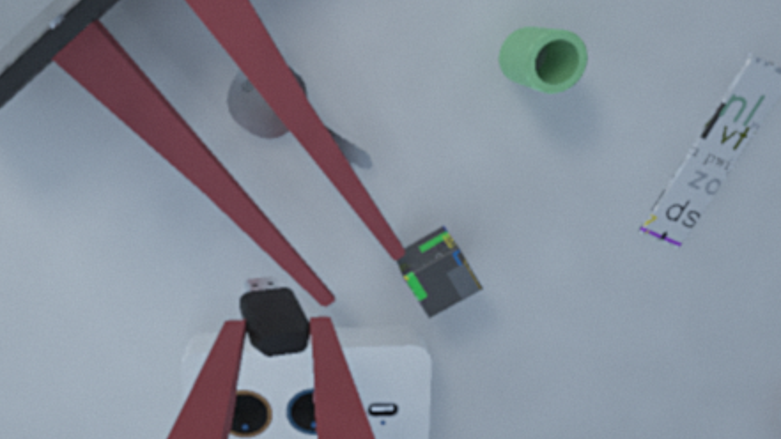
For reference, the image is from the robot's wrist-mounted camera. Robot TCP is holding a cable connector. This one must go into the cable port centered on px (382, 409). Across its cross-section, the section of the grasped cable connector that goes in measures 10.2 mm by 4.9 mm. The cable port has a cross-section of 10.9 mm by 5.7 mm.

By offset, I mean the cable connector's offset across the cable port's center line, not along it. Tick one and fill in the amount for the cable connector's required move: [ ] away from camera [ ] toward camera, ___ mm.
Away from camera, 71.9 mm

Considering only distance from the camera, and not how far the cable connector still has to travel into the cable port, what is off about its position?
It is too close to the camera

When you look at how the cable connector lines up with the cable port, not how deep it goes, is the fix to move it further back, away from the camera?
Yes

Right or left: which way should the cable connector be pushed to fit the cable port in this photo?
It should be pushed to the right.

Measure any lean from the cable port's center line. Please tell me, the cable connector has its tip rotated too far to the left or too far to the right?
Too far to the left.

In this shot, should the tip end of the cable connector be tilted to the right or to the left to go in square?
It should be tilted to the right.

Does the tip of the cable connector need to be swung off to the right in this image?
Yes.
